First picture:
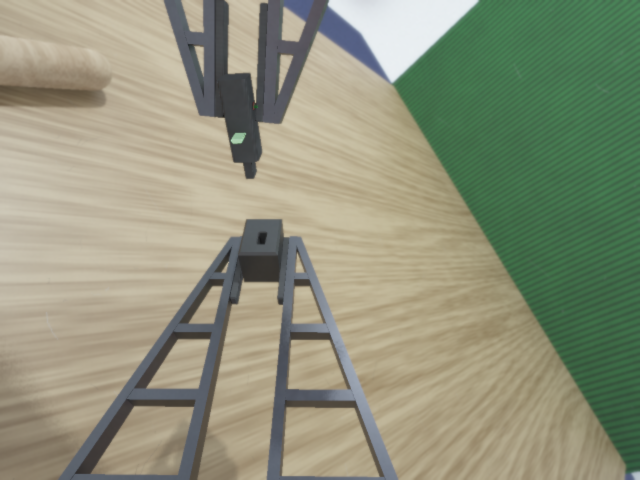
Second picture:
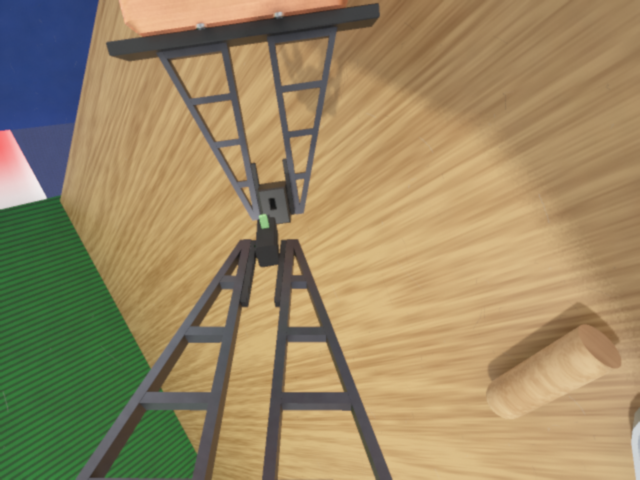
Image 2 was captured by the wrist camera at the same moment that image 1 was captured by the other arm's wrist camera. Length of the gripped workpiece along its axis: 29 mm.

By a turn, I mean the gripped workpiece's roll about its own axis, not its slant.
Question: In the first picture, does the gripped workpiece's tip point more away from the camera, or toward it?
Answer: Away

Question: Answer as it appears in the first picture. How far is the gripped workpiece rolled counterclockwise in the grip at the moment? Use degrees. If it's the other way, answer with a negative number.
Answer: 5.7
